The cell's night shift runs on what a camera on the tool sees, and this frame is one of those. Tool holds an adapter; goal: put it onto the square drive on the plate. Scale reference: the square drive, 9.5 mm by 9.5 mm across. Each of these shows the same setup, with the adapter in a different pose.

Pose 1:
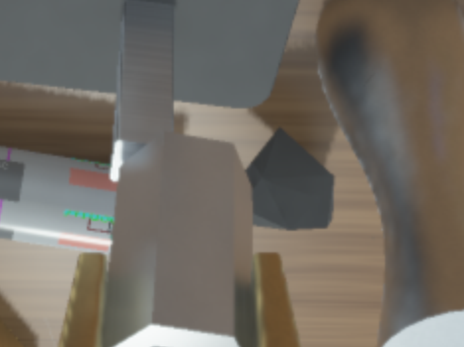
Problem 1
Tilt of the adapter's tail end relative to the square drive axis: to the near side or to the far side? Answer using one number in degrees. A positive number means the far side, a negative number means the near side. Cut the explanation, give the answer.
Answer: 2
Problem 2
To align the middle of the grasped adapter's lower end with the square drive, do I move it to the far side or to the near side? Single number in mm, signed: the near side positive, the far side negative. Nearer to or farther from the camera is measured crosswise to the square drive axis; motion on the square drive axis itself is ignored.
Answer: 2
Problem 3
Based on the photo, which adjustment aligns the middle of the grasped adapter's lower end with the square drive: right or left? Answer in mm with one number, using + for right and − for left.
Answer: -7
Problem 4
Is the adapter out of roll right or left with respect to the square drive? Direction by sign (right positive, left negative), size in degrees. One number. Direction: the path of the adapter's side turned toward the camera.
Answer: 3
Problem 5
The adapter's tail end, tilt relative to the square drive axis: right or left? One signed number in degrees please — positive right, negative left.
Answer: -2

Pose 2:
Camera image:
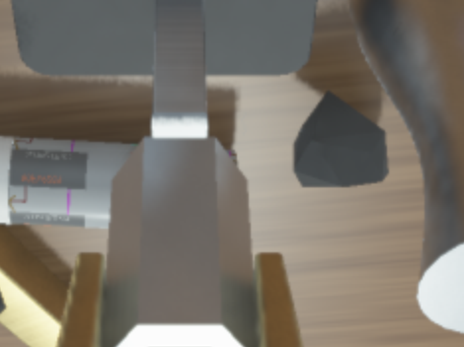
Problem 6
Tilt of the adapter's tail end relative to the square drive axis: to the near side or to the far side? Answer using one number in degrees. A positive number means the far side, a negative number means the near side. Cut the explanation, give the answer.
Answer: 0
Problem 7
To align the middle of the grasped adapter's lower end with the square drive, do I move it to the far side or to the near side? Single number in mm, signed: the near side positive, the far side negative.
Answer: 0
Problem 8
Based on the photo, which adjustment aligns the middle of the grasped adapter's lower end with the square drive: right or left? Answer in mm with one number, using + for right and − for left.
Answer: 0
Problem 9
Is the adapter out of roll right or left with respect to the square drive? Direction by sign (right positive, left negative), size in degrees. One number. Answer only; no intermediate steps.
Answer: 0
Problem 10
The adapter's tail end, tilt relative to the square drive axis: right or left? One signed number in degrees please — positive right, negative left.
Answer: 0

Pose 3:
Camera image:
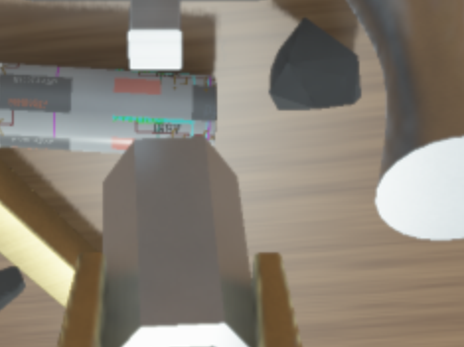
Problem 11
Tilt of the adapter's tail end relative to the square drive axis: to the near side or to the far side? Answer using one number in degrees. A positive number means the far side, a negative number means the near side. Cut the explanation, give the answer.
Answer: -3
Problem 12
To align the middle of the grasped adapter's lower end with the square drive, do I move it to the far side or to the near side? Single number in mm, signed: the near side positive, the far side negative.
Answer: 3
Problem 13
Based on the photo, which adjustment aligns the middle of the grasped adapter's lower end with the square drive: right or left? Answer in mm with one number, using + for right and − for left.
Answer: -3
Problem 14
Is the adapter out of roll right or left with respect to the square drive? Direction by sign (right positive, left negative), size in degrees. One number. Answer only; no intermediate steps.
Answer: 0
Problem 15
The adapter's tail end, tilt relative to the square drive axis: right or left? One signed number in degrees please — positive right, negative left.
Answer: 3

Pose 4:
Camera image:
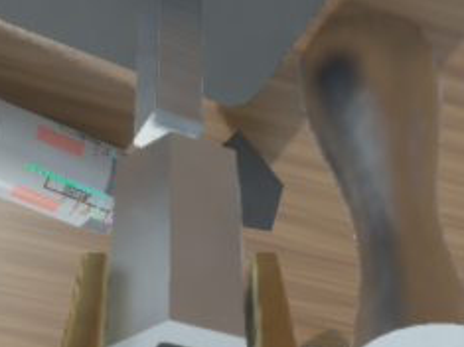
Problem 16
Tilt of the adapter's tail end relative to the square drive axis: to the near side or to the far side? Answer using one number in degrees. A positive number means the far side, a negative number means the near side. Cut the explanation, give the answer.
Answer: 0
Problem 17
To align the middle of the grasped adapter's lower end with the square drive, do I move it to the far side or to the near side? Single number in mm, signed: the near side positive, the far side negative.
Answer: 1
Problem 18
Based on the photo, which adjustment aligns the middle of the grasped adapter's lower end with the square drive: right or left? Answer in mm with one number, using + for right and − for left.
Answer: -2
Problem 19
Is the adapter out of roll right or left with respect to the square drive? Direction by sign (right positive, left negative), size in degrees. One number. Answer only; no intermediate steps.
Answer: -4
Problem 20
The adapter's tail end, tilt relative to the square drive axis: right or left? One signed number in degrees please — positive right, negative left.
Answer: 0

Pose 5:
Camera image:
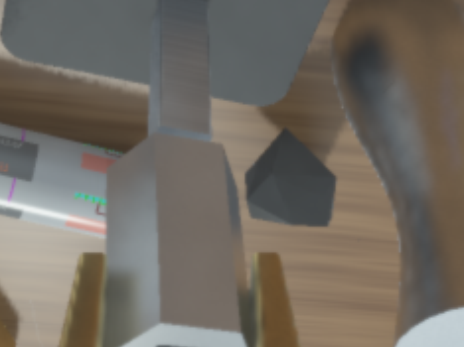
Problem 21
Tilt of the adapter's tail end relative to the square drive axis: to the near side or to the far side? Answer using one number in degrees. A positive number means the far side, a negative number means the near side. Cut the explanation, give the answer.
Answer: 0
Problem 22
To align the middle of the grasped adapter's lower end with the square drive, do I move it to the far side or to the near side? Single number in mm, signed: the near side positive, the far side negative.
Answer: -1
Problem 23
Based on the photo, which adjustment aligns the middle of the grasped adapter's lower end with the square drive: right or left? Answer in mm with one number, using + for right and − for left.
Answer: 1
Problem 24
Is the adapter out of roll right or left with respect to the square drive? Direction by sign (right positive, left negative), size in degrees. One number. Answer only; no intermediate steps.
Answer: 0
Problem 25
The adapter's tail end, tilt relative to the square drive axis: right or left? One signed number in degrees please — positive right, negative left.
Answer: 2

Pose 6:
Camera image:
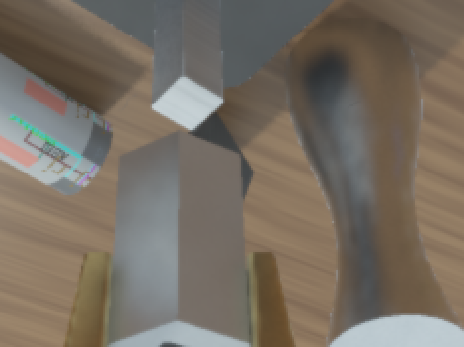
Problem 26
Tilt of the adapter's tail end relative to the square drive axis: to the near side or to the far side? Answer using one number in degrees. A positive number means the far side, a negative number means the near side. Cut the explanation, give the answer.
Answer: 0
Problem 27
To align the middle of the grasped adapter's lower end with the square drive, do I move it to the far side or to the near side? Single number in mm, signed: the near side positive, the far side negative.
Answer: 2
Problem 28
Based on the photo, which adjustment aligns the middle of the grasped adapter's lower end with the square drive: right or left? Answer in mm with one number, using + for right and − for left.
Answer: 1
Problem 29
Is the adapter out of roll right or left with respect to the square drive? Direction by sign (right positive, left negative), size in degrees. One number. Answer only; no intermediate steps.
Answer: -9
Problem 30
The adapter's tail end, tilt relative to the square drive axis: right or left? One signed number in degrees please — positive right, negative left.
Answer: 0

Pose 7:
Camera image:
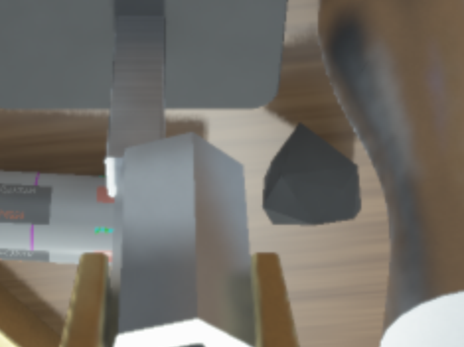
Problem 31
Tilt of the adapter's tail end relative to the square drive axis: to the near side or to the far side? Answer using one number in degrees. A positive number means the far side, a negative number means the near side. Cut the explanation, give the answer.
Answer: 0
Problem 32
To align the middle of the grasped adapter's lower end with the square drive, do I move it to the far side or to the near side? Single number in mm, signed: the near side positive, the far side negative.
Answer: 0
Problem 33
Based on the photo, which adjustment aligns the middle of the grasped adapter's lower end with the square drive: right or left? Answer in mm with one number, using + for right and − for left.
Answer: -7
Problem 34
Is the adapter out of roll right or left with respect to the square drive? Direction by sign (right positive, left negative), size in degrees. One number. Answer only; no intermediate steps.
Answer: -18
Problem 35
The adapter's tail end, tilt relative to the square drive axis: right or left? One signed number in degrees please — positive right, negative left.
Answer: 1

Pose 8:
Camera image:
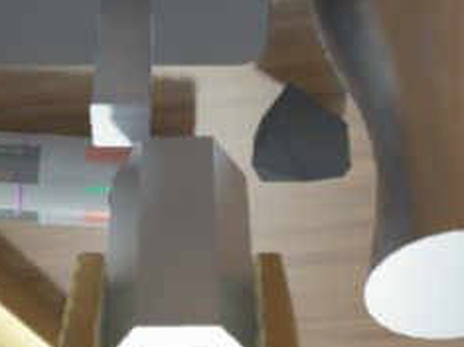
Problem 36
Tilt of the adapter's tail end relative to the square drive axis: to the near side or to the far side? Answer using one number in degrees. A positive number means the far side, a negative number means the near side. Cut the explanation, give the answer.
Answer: 0
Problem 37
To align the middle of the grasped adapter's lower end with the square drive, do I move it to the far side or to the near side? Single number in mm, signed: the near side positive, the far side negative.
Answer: 5
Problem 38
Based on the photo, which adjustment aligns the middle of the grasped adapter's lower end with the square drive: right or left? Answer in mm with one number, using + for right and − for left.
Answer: -10
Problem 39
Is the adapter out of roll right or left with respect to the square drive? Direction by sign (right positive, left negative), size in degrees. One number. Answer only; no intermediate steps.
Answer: -2
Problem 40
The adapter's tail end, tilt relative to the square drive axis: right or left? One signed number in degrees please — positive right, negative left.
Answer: 0
